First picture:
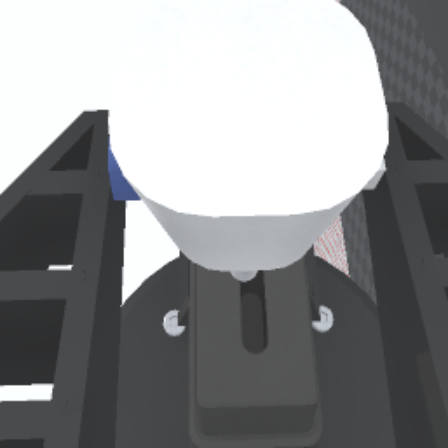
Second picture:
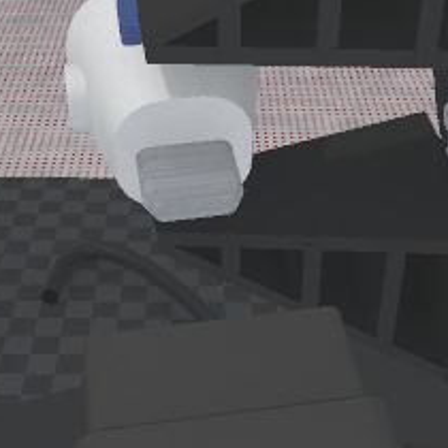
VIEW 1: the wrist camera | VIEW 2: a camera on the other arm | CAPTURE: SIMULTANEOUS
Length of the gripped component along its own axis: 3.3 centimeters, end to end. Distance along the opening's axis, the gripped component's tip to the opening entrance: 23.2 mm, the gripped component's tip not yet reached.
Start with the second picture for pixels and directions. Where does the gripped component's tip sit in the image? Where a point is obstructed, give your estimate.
[196, 209]

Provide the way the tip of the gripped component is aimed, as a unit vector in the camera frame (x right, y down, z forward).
[0.14, 0.61, -0.78]

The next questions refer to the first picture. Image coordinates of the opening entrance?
[253, 305]

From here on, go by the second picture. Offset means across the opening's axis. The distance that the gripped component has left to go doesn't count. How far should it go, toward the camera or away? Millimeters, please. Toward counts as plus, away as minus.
-2.0 mm

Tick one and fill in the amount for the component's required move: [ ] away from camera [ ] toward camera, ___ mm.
Away from camera, 2.0 mm

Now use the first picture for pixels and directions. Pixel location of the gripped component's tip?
[241, 240]

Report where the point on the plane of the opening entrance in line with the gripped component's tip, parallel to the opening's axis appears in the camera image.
[239, 315]

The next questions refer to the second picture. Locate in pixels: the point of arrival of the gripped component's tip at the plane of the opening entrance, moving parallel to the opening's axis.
[225, 356]

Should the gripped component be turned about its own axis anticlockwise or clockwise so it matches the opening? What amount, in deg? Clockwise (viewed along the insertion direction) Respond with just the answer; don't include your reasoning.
0°

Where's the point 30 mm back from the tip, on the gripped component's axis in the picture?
[167, 73]

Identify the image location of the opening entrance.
[213, 371]

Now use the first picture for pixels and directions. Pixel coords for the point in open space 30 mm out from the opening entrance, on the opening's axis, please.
[259, 202]

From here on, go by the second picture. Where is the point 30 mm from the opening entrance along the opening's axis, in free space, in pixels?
[178, 188]

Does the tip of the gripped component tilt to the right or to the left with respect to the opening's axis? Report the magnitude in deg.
0°

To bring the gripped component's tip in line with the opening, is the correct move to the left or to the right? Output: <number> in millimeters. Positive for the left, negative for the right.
1.6

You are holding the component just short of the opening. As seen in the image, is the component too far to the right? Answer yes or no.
Yes

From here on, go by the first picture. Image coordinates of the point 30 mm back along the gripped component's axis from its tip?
[246, 102]
